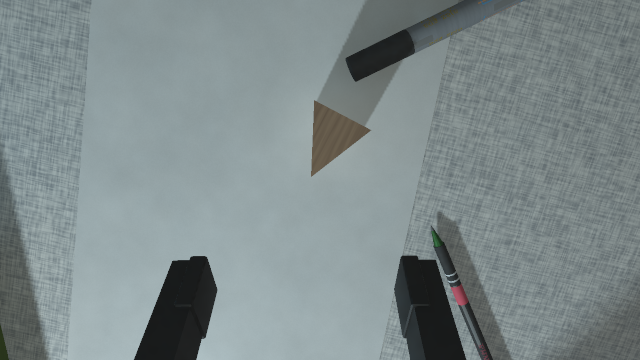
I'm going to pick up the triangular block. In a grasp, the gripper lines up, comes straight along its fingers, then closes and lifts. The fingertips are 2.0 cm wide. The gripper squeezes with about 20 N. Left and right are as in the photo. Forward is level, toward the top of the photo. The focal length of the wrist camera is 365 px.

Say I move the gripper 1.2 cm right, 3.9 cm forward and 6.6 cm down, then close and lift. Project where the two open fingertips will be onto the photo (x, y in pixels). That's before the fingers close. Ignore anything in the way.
(265, 160) and (397, 159)

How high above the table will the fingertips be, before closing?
4.4 cm

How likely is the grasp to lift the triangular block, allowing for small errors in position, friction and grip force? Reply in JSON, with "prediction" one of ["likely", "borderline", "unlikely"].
{"prediction": "unlikely"}
